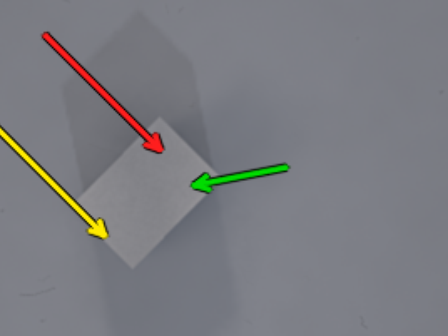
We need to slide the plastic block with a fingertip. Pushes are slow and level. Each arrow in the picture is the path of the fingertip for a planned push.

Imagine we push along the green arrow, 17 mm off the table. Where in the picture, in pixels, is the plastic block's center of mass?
[148, 193]

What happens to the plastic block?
It slides along with almost no turn.
